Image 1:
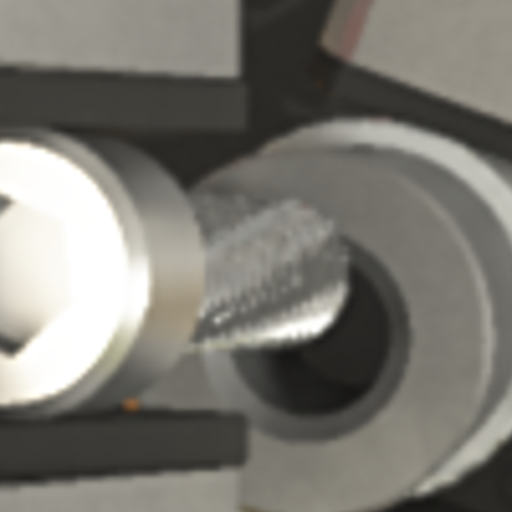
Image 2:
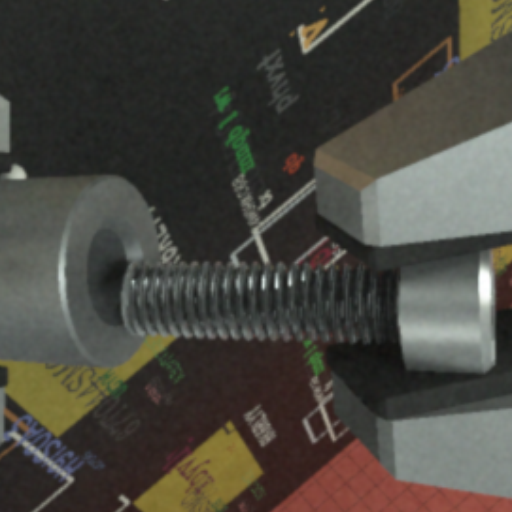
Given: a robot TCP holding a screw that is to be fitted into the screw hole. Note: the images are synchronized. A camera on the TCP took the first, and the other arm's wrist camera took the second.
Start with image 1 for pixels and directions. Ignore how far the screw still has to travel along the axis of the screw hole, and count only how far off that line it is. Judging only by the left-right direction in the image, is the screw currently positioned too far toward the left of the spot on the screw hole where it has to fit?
Yes

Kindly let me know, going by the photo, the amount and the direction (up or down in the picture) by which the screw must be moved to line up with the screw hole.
Down, 3.5 mm

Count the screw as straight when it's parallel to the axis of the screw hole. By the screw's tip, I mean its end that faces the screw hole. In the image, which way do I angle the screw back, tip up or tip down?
Tip up

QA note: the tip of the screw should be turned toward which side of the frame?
Left
